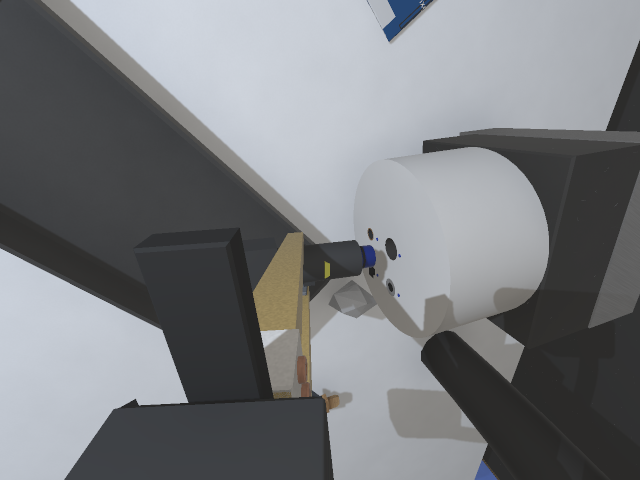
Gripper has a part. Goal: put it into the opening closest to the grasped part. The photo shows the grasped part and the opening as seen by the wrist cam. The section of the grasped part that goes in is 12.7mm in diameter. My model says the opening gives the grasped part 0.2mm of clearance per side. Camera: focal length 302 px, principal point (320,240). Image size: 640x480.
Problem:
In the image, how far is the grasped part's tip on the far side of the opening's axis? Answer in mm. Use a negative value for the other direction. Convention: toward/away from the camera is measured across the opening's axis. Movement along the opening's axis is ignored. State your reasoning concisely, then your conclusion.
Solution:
Leading end at (371,255), opening at (390,249)
Gap along the axis ≈ 11.5 mm
Pushed straight in, it lands at (389,251)
Its miss has a component of 2.1 px away from the camera
Scale that way ≈ 0.81 px/mm
Offset = 2.1 / 0.81 = 2.6 mm
So: 2.6
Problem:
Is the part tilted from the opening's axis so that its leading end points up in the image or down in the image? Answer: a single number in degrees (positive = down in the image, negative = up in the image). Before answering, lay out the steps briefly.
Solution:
Leading end at (371,255)
50 mm back along its center line: (284,266)
If it were straight, that would be at (285,275)
The difference has a component of 9.5 px up in the image
At about 1.89 px/mm, that's 9.5 / 1.89 = 5.0 mm
Its back end leans asin(5.0 / 50) = 6° that way, so its leading end points down in the image
So: 6
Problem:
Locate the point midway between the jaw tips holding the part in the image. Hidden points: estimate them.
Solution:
(299,259)
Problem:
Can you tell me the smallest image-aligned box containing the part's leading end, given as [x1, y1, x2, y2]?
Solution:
[367, 245, 375, 266]
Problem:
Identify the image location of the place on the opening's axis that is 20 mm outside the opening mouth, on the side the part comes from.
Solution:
(358,256)
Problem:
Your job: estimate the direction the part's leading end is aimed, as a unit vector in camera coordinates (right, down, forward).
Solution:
[0.97, -0.10, 0.21]
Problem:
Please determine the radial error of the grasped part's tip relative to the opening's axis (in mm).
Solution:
2.9
